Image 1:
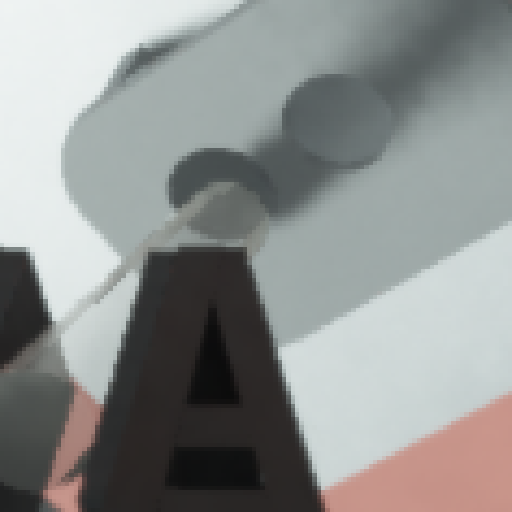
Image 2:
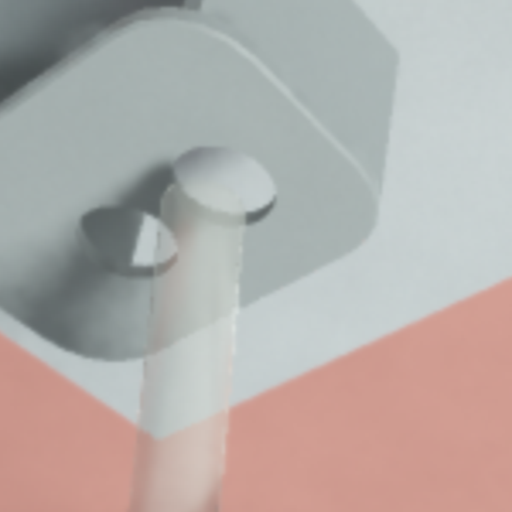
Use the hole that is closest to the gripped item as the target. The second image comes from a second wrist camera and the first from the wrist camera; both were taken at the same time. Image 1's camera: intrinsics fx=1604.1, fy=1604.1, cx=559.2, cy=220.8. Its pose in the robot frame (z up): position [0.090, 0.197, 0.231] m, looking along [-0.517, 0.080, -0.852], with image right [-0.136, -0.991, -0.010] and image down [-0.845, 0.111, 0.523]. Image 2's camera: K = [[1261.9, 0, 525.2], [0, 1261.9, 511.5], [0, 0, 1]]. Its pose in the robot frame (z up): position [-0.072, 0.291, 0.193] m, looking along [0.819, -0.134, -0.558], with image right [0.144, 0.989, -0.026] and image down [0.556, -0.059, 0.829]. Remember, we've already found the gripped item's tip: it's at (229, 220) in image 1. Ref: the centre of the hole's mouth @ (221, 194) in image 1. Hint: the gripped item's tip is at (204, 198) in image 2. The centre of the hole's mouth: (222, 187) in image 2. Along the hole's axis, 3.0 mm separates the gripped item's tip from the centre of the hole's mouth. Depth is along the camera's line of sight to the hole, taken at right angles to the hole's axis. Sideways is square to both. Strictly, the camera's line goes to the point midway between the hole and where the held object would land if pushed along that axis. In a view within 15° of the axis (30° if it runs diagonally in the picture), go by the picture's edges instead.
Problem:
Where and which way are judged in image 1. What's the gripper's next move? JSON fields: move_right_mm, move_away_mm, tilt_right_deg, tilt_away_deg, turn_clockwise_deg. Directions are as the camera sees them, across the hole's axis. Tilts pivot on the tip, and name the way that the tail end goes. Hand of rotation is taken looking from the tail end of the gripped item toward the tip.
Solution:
{"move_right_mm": -1.6, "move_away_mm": -0.7, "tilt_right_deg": 7, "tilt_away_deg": 17, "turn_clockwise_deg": 0}
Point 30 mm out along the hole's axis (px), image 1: (155, 374)
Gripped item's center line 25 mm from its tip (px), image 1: (165, 288)
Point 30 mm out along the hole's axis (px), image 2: (170, 412)
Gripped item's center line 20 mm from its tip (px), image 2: (186, 380)
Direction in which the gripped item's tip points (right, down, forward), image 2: [0.02, -0.96, 0.27]
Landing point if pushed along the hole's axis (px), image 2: (209, 178)
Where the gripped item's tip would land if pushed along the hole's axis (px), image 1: (235, 205)
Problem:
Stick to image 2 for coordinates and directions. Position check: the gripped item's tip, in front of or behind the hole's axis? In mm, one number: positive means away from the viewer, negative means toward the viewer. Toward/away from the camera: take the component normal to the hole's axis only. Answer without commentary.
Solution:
-0.7
